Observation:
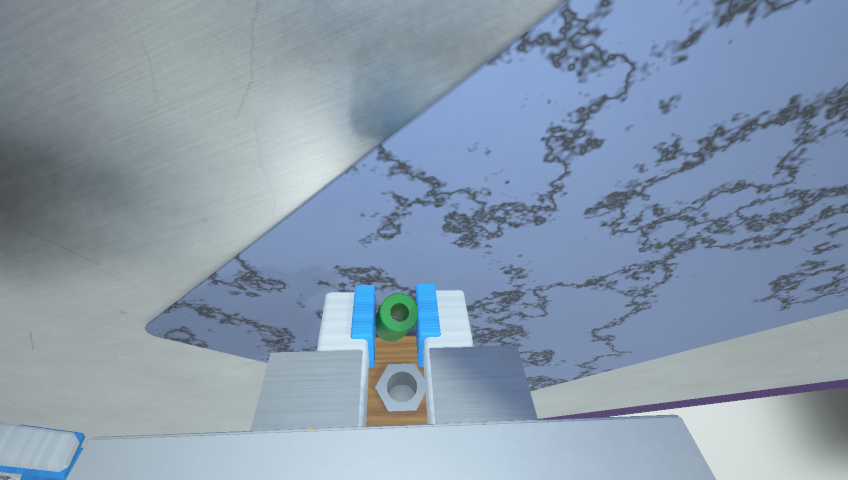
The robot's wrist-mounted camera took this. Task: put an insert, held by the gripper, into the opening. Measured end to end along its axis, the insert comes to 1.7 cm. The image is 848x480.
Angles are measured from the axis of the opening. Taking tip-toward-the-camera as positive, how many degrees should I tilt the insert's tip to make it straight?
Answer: 13 degrees

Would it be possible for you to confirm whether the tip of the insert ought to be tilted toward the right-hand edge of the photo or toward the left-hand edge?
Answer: It ought to be tilted toward the right-hand edge.

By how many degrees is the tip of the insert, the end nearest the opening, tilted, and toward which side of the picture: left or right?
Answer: 9° to the left

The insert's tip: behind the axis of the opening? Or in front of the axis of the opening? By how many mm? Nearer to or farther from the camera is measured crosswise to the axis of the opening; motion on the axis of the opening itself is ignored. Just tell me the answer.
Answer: In front, 4.3 mm

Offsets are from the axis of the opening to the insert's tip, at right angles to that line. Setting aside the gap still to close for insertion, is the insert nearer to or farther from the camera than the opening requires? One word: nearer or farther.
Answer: nearer
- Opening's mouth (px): (401, 386)
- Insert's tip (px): (390, 323)
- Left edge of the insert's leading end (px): (373, 323)
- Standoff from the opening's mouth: 85.6 mm
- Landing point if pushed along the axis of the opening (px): (393, 395)
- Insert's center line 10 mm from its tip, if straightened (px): (390, 310)
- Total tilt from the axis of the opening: 16°
